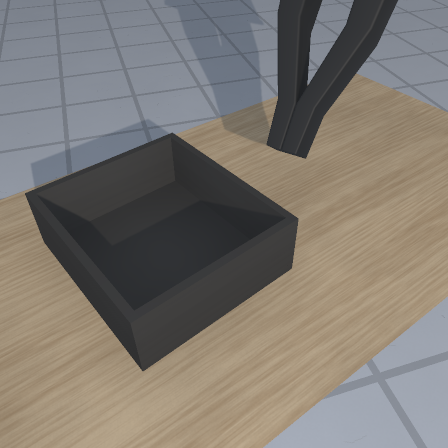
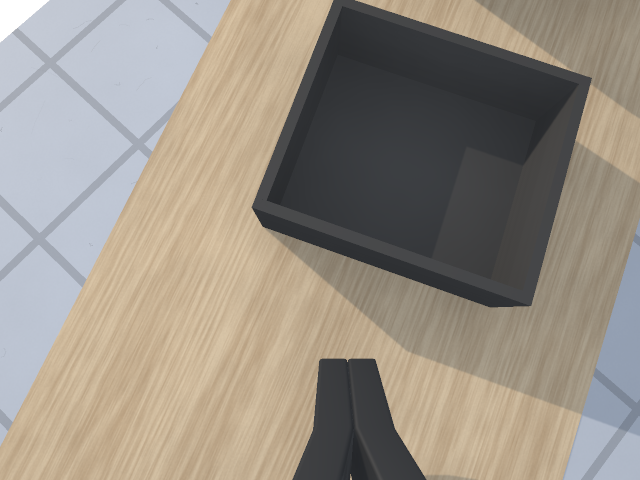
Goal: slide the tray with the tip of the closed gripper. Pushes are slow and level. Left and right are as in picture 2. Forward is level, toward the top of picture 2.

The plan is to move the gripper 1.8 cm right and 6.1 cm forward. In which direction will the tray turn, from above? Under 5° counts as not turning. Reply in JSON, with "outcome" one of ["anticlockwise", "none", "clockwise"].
{"outcome": "none"}

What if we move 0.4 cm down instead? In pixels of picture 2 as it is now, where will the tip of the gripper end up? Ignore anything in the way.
(345, 382)

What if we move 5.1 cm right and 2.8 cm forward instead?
(488, 300)
